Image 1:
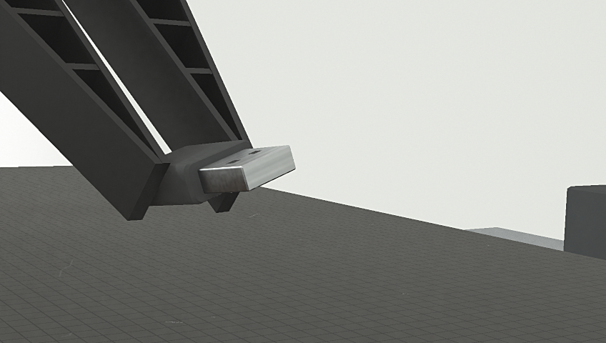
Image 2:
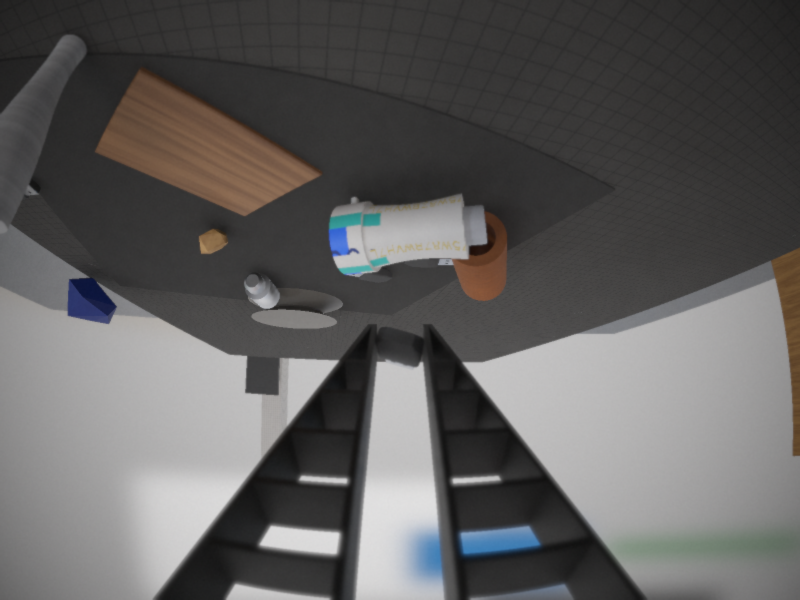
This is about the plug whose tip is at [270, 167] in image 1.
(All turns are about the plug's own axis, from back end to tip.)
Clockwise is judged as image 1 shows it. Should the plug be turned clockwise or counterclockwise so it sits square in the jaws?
Clockwise
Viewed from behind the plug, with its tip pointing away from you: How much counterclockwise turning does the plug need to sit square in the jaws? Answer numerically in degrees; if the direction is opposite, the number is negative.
16
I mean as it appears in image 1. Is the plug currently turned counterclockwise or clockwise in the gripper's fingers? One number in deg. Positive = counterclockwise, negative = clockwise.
16
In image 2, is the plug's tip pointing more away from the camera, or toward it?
Away
